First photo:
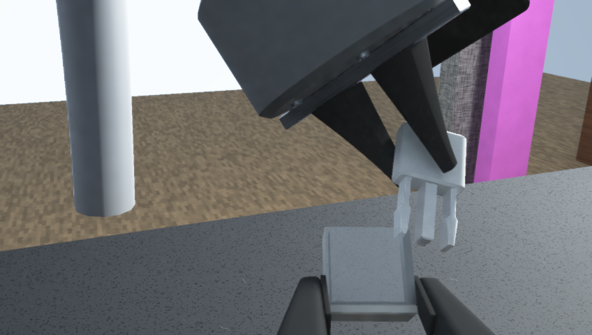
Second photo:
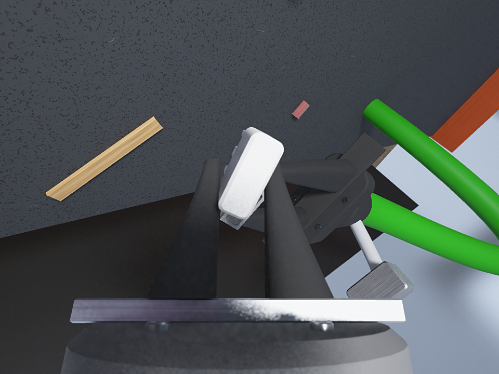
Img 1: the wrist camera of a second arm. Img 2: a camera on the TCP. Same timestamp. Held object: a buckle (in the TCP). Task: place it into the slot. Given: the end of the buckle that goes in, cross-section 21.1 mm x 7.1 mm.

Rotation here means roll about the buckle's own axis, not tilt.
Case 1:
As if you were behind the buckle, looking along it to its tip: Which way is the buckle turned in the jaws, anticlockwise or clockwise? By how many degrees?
clockwise, 26°
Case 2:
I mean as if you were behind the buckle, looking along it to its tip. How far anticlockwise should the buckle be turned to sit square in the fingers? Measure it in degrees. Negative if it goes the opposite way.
26
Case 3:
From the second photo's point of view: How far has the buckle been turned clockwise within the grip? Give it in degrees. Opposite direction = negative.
26
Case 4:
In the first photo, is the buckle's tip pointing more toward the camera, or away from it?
toward
